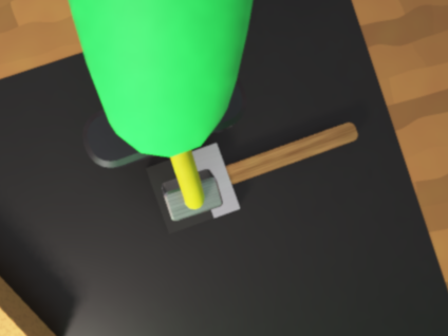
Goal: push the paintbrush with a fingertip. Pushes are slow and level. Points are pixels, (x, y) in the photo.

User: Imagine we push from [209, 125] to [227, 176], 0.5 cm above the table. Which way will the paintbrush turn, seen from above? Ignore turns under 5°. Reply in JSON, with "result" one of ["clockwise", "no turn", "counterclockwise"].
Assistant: {"result": "no turn"}

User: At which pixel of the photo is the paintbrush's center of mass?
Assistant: [227, 175]

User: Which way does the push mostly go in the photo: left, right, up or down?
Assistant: down
